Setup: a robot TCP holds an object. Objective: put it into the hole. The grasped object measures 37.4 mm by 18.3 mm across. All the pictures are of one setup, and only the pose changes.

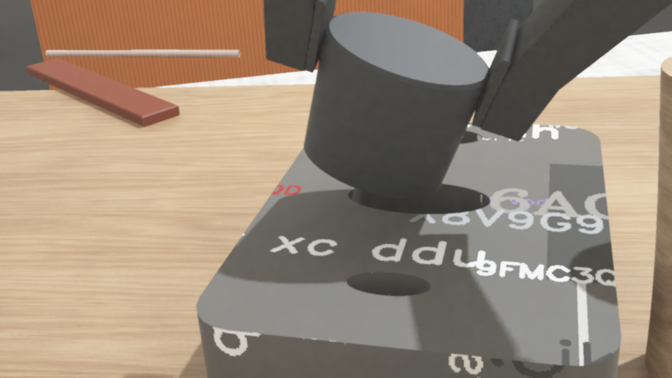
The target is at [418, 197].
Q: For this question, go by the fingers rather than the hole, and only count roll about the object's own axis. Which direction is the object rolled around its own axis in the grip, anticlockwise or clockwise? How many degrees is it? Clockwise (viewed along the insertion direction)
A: 0 deg
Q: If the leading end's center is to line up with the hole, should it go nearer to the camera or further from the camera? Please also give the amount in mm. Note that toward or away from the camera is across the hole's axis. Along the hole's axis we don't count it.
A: nearer, 1.9 mm
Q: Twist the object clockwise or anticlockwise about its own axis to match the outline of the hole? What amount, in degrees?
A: anticlockwise, 1 deg
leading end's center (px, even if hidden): [371, 165]

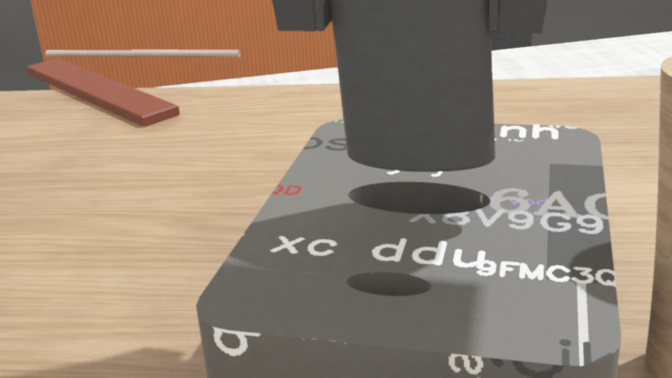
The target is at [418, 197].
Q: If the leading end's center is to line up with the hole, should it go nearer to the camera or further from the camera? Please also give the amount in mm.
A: further, 8.5 mm
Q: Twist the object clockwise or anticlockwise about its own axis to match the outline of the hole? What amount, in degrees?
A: anticlockwise, 8 deg
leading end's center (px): [419, 158]

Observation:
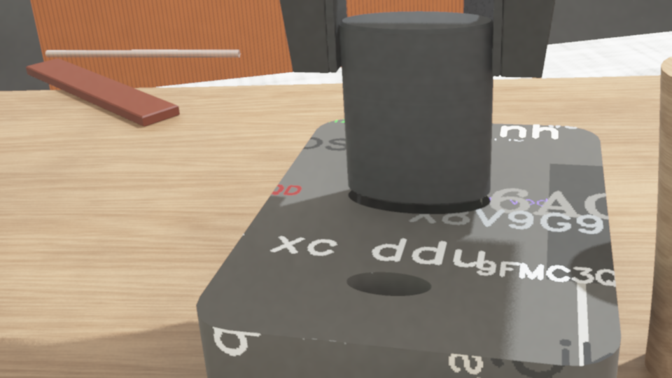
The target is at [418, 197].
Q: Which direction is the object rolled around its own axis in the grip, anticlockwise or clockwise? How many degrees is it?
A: 0 deg
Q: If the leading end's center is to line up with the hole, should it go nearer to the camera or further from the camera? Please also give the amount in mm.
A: 0.0 mm
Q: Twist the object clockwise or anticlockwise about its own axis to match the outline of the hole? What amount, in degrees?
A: 0 deg
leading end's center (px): [417, 190]

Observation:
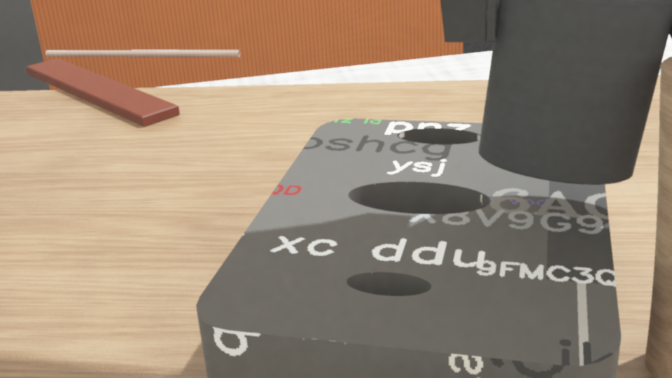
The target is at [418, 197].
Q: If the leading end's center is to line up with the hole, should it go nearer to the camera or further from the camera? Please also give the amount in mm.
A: further, 2.5 mm
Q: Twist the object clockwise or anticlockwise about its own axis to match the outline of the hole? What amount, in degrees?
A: 0 deg
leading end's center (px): [553, 164]

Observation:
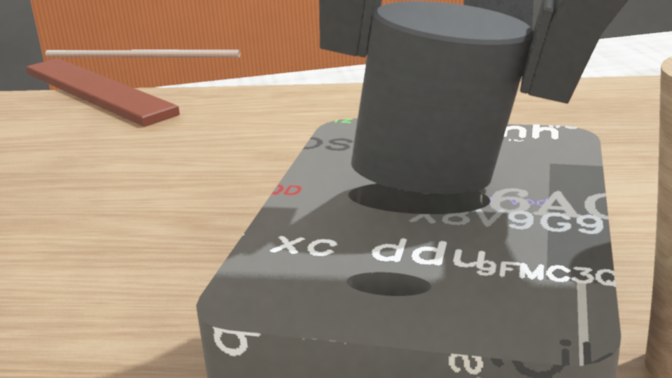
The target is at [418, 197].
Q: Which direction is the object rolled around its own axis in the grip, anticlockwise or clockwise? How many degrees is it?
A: anticlockwise, 12 deg
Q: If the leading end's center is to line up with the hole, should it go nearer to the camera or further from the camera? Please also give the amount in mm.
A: nearer, 3.5 mm
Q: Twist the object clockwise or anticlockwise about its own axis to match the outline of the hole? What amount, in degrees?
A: clockwise, 12 deg
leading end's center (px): [420, 173]
